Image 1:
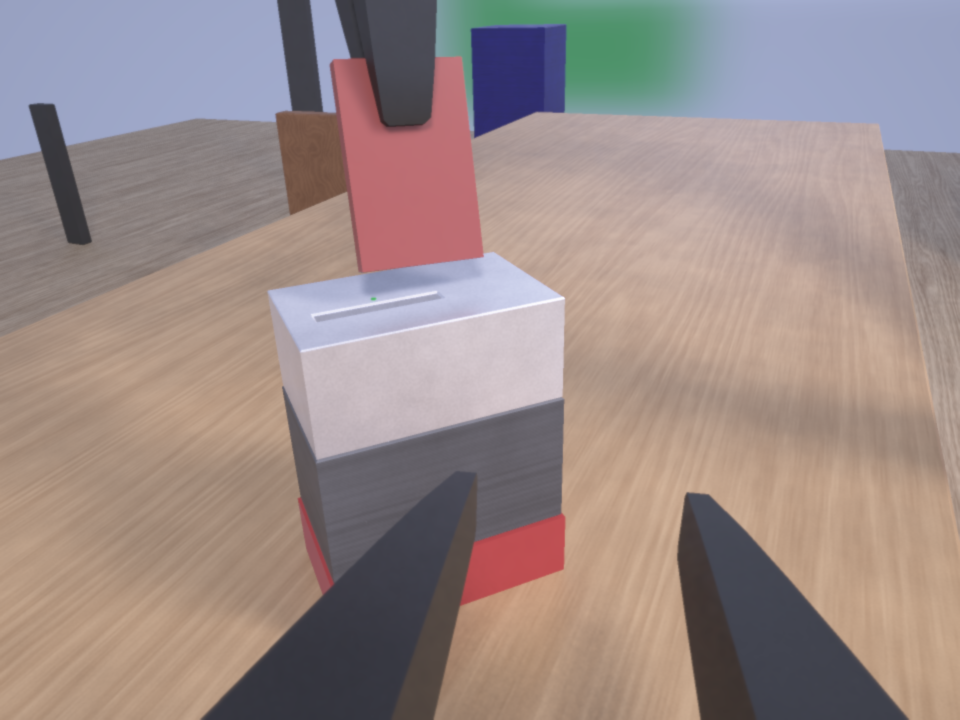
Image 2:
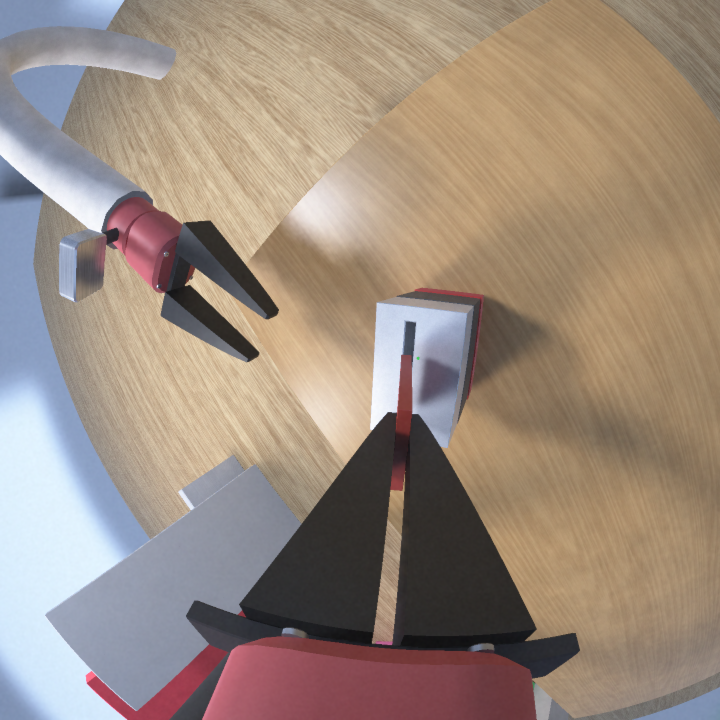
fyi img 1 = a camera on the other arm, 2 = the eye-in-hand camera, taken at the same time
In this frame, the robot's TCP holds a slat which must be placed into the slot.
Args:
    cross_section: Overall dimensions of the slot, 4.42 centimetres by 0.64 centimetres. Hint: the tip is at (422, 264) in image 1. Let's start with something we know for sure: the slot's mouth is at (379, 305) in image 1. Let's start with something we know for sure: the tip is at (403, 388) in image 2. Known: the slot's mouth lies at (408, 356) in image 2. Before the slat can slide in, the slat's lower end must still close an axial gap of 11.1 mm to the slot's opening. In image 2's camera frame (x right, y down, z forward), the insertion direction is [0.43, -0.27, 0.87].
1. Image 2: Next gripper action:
Tilt the slat's back end 17° to the left and 3° toward the top of the picture, pivoting on its tip. Move the slat 1.4 mm to the left and 17.3 mm toward the top of the picture. Then push it straight in.
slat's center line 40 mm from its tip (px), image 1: (407, 145)
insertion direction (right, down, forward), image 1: [0.03, 0.89, 0.45]
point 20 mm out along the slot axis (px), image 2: (397, 365)
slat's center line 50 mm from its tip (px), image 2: (401, 432)
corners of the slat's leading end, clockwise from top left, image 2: (401, 354), (411, 355), (405, 419), (396, 418)
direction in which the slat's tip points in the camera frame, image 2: [0.14, -0.34, 0.93]
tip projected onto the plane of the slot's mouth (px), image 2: (408, 382)
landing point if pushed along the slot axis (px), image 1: (424, 295)
